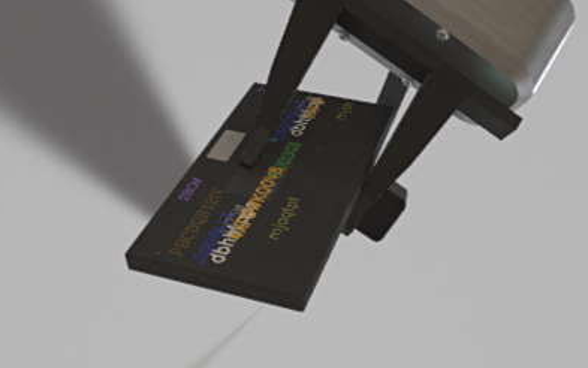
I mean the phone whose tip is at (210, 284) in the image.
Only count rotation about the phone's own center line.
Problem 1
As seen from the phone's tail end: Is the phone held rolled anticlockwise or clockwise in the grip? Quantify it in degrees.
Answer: clockwise, 25°
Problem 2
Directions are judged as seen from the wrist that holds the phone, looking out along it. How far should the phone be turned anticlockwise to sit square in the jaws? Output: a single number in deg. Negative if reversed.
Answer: 25
